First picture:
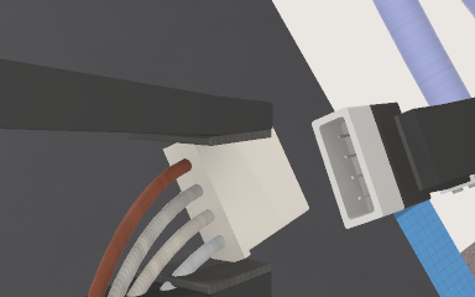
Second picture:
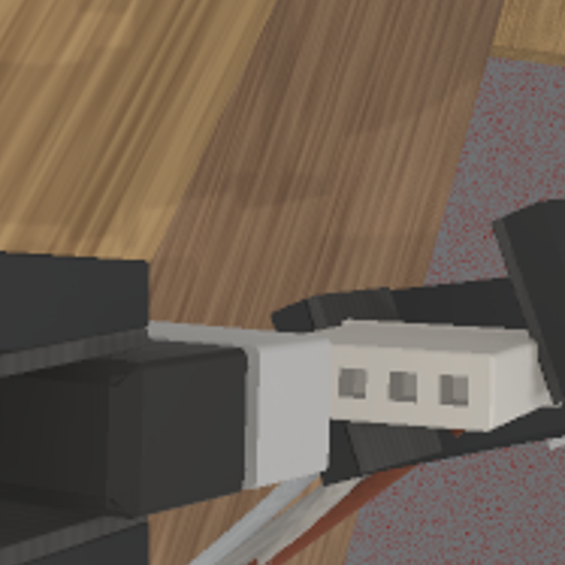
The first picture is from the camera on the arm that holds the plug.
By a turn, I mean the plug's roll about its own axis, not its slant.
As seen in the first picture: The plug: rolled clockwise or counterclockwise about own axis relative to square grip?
Counterclockwise
